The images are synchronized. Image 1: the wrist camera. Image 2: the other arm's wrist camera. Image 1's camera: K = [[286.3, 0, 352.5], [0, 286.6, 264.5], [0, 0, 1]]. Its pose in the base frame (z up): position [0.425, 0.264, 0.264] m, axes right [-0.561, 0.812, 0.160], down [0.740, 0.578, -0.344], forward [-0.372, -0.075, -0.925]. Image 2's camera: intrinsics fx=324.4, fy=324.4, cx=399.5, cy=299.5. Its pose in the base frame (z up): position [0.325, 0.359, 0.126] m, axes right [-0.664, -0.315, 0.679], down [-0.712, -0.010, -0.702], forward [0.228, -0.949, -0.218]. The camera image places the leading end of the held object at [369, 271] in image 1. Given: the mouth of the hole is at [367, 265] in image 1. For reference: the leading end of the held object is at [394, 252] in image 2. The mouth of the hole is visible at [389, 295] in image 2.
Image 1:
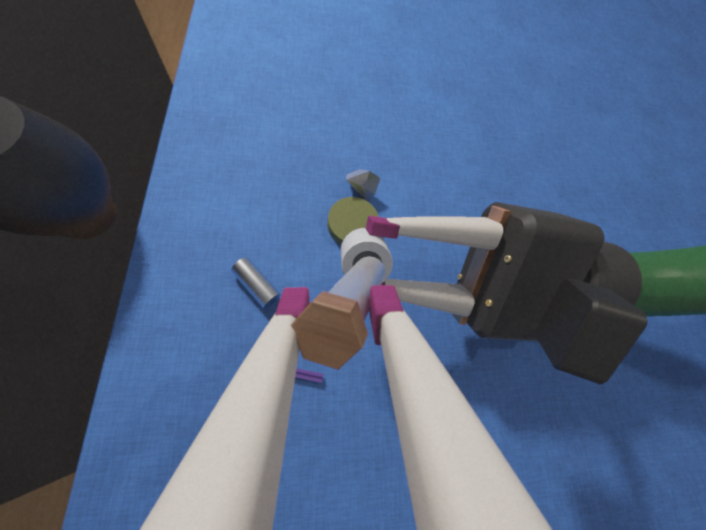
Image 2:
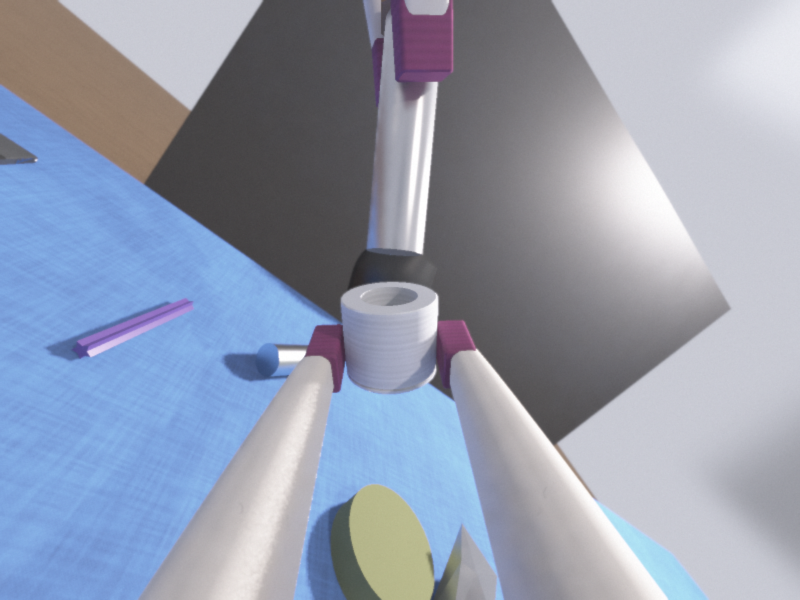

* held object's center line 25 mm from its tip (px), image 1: [361, 284]
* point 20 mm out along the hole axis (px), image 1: [370, 279]
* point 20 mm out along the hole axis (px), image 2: [387, 235]
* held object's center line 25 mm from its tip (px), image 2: [401, 173]
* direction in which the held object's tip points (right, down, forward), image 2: [-0.09, 1.00, 0.04]
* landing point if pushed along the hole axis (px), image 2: [395, 295]
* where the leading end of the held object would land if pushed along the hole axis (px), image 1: [367, 262]
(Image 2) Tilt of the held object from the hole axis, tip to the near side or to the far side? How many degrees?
17.7° to the near side
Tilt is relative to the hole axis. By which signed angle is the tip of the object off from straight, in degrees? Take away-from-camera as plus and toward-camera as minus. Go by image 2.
-17.7°
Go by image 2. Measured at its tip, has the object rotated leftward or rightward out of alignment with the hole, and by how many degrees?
Leftward, 6.5°
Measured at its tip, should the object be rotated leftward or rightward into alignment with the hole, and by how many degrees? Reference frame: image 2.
Rightward, 6.5°
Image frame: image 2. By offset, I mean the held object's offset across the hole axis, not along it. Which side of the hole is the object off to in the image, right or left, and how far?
Right, 2.0 mm
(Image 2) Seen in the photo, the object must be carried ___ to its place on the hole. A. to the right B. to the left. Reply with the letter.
B
